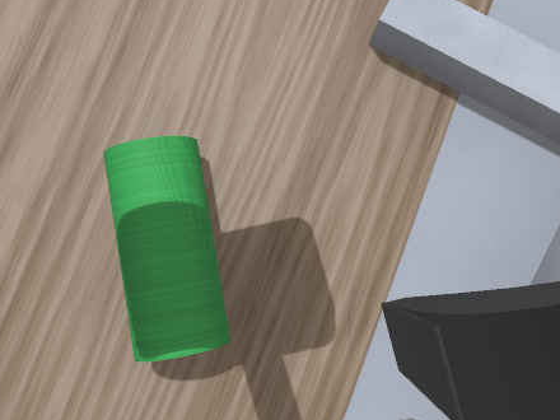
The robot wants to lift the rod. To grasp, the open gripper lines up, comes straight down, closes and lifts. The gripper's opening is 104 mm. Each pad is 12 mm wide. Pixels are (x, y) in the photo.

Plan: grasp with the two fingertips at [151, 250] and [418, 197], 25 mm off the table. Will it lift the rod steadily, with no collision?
No.
